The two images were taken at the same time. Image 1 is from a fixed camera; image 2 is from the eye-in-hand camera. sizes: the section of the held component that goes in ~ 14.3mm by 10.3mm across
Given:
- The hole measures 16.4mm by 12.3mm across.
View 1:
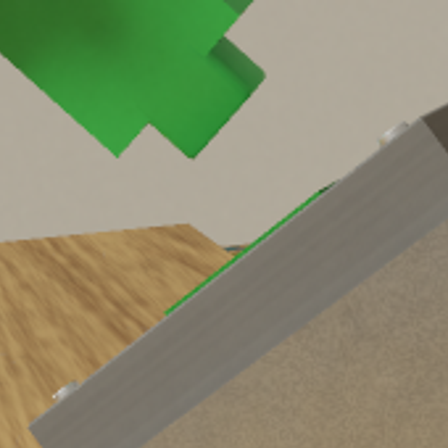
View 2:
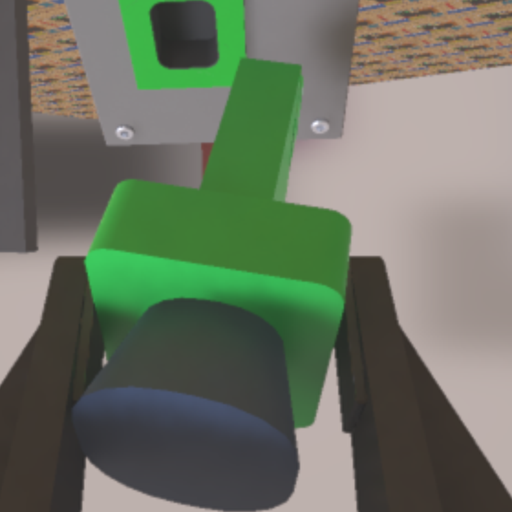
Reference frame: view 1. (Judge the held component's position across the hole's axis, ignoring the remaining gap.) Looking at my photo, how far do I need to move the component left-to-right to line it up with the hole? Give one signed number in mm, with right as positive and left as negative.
-5.7 mm
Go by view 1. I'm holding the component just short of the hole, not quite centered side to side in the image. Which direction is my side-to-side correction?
Leftward.
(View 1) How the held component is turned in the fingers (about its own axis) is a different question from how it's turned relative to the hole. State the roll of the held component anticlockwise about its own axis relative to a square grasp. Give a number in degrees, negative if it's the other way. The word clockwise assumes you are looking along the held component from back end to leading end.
-1
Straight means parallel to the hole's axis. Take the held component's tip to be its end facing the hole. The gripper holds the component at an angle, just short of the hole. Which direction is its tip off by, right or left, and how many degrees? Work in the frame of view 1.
Right, 11 degrees
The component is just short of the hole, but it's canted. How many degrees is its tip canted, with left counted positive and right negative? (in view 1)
-11°
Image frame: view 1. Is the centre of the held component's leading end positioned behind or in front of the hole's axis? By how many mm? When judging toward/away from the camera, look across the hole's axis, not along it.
15.9 mm behind
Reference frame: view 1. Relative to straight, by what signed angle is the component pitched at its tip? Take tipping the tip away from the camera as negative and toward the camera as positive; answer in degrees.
-7°
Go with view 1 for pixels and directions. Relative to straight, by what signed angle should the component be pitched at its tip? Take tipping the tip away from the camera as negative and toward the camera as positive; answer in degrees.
+7°
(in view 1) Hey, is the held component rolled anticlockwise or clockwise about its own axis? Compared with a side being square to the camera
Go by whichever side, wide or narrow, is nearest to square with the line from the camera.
clockwise
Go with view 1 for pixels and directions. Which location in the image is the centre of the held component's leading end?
(229, 118)
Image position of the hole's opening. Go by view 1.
(266, 237)
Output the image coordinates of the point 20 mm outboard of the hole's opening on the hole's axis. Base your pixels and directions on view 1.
(182, 123)
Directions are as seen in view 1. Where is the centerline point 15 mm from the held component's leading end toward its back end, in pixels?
(153, 49)
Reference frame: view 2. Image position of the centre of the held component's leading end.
(273, 99)
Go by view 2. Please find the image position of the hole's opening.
(185, 36)
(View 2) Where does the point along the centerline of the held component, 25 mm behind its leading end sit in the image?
(249, 194)
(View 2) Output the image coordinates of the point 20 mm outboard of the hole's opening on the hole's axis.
(181, 110)
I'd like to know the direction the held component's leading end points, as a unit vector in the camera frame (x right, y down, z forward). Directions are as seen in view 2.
[0.20, -0.75, 0.63]
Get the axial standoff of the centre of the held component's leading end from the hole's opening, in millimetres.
18.1
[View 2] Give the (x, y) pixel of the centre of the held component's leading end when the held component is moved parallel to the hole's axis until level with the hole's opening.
(270, 32)
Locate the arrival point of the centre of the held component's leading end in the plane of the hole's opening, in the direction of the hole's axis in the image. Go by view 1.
(302, 217)
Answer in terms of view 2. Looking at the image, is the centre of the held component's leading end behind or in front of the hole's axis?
in front
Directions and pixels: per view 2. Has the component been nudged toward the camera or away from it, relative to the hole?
Toward it
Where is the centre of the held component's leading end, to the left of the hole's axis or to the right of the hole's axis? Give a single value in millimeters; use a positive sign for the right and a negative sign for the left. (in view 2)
16.8
